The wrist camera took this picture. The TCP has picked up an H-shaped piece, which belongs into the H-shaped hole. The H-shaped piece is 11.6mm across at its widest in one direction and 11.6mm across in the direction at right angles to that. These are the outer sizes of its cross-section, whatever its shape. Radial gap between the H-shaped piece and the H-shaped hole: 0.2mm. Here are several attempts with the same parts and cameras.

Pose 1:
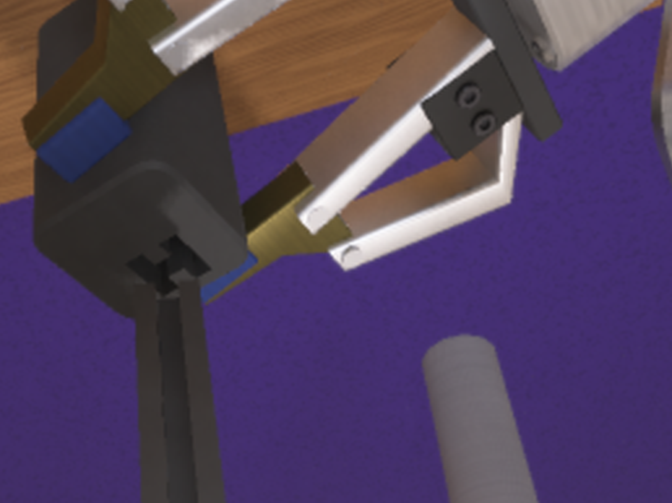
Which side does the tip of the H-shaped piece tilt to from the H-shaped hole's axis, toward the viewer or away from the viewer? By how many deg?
8.4° away
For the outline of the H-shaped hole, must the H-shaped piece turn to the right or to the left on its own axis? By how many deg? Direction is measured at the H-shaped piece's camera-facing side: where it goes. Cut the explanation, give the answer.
32.8° left
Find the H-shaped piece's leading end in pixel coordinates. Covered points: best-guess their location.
(168,305)
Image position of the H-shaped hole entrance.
(169,266)
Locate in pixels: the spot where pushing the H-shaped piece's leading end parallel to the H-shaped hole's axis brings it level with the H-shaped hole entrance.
(164,262)
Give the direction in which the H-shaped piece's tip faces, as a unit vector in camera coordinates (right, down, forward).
[-0.12, -0.67, 0.73]
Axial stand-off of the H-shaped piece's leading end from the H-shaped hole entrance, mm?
11.1 mm

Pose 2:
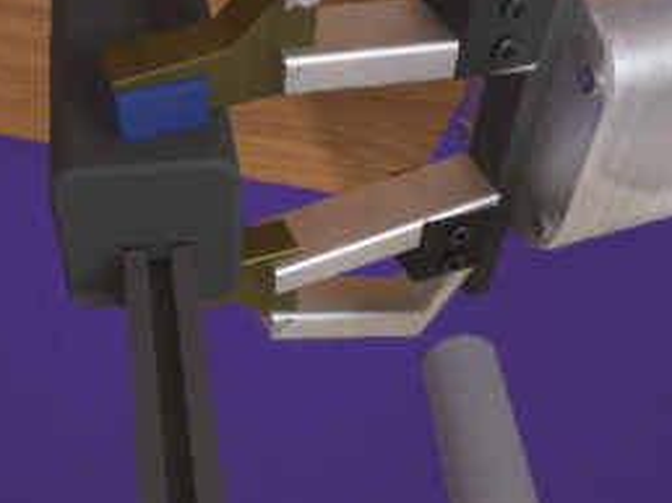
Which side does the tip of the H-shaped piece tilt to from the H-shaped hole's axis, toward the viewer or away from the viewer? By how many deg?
0.0°
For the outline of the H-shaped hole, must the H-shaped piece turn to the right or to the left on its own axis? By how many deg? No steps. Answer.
0.0°
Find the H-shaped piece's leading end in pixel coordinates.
(160,269)
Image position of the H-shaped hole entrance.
(160,269)
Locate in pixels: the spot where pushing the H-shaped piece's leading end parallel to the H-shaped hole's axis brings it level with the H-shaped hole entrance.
(160,269)
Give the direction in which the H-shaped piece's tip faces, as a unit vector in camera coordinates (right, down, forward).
[-0.13, -0.77, 0.62]
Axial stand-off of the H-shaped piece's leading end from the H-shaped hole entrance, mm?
0.1 mm

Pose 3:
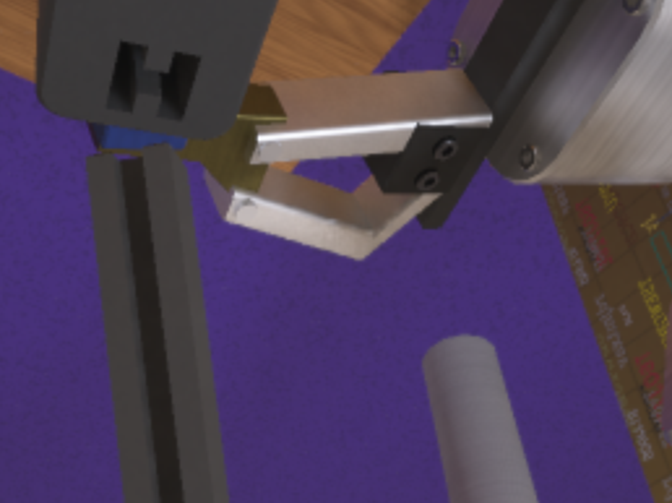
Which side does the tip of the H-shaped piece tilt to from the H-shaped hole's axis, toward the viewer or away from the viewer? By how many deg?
30.4° toward
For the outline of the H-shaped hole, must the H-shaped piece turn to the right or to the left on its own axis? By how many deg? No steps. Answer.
29.1° right
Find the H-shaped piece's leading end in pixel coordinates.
(137,160)
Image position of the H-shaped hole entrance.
(152,82)
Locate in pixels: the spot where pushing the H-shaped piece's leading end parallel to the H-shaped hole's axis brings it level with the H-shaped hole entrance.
(133,94)
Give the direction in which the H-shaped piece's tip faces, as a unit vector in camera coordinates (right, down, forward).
[-0.13, -0.98, 0.12]
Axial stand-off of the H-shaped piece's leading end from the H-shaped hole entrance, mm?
15.0 mm

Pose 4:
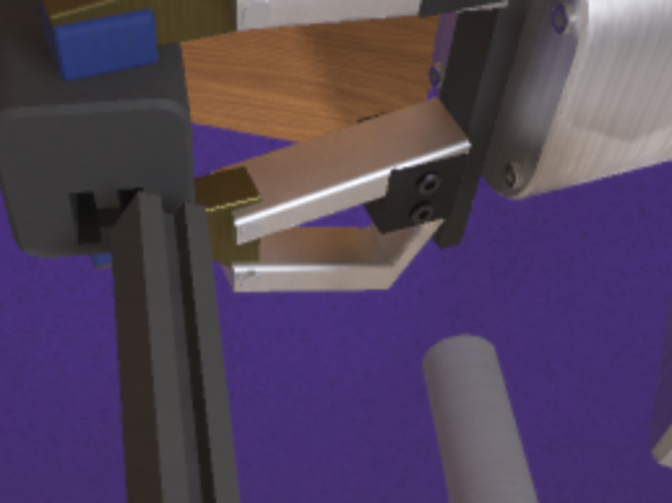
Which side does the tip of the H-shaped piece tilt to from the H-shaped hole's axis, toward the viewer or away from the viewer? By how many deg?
10.6° toward
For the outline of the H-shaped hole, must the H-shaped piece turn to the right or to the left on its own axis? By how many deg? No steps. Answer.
27.3° left
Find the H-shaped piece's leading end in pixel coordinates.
(157,217)
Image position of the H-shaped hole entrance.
(109,216)
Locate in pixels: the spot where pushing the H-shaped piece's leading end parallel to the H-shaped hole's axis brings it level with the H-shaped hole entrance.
(155,196)
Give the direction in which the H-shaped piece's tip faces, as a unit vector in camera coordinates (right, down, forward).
[-0.12, -0.89, 0.43]
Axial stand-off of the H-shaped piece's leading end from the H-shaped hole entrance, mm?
4.7 mm
